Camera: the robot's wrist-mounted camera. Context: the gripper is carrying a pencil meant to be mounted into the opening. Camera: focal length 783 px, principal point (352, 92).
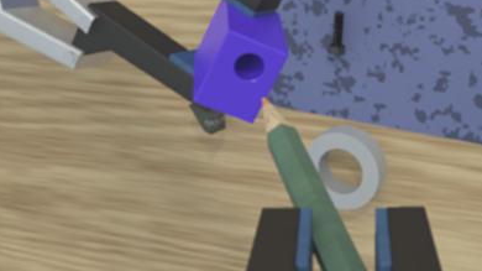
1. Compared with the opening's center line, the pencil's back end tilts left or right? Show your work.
Leading end at (263, 98)
50 mm back along its center line: (314, 207)
If it were straight, that would be at (278, 201)
The difference has a component of 35.1 px right
At about 4.54 px/mm, that's 35.1 / 4.54 = 7.7 mm
Its back end leans asin(7.7 / 50) = 9° that way, so its leading end points left
So: right
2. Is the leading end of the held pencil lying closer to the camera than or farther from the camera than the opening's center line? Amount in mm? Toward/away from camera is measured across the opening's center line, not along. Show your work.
Leading end at (263, 98), opening at (249, 67)
Gap along the axis ≈ 23.7 mm
Pushed straight in, it lands at (258, 63)
Its miss has a component of 2.6 px closer to the camera
Scale that way ≈ 3.02 px/mm
Offset = 2.6 / 3.02 = 0.9 mm
So: 0.9 mm closer
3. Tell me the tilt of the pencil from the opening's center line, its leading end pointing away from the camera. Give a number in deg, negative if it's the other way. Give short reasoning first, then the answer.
Leading end at (263, 98)
50 mm back along its center line: (314, 207)
If it were straight, that would be at (278, 201)
The difference has a component of 13.7 px farther from the camera
At about 3.75 px/mm, that's 13.7 / 3.75 = 3.7 mm
Its back end leans asin(3.7 / 50) = 4° that way, so its leading end points closer to the camera
So: -4
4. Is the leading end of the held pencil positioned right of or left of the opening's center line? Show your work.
Leading end at (263, 98), opening at (249, 67)
Gap along the axis ≈ 23.7 mm
Pushed straight in, it lands at (258, 63)
Its miss has a component of 9.5 px right
Scale that way ≈ 3.33 px/mm
Offset = 9.5 / 3.33 = 2.9 mm
So: right
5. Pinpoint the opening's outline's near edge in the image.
(247, 53)
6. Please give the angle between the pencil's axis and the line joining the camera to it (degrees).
32
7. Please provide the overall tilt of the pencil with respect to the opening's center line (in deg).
10
